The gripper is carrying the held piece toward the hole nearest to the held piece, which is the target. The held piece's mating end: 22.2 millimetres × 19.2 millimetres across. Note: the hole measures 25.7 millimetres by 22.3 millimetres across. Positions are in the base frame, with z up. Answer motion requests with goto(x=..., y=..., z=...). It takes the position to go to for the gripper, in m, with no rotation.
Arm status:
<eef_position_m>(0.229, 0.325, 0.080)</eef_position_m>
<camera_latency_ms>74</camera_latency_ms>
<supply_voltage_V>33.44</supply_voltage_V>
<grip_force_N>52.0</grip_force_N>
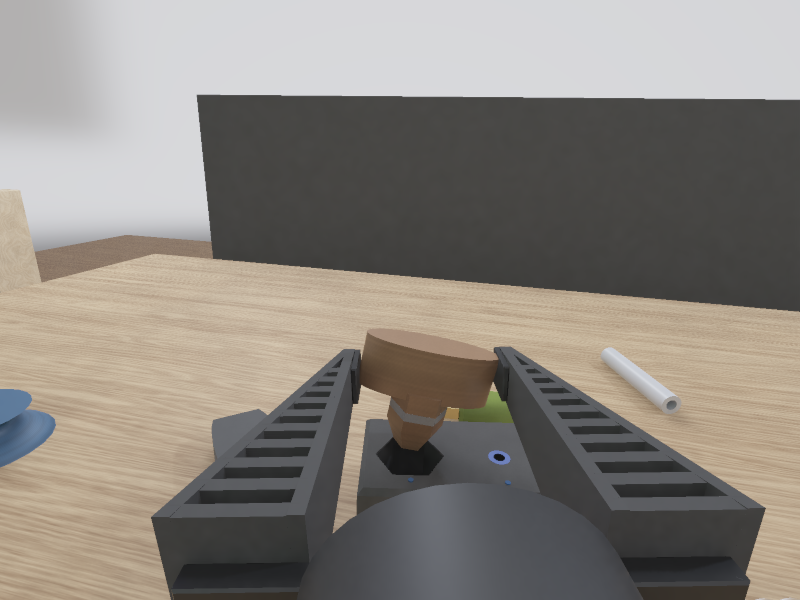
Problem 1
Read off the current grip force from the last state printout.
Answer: 52.0 N
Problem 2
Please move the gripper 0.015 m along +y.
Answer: goto(x=0.229, y=0.340, z=0.080)
